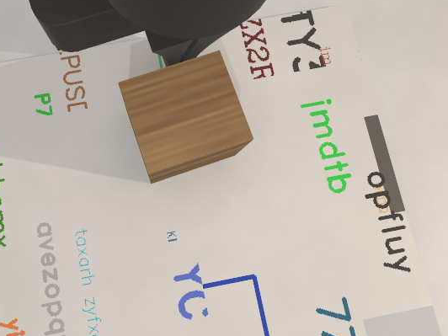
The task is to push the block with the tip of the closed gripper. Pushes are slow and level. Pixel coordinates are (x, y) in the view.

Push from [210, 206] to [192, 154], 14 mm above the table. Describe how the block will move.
It slides along with almost no turn.
